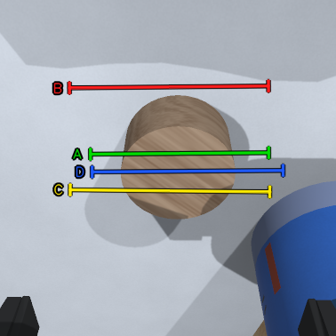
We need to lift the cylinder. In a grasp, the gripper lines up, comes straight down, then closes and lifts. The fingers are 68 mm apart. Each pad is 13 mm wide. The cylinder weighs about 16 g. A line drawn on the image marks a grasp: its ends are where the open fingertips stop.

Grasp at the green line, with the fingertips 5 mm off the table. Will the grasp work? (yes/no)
yes
